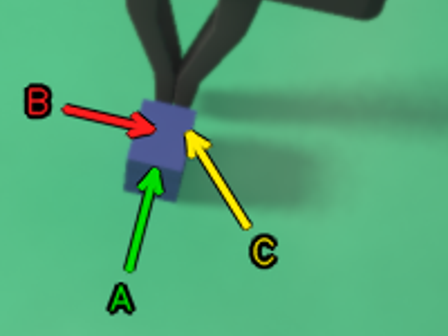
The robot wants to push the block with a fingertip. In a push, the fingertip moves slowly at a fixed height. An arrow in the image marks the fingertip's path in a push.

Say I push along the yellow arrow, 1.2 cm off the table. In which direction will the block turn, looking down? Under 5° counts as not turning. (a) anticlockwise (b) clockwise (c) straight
a
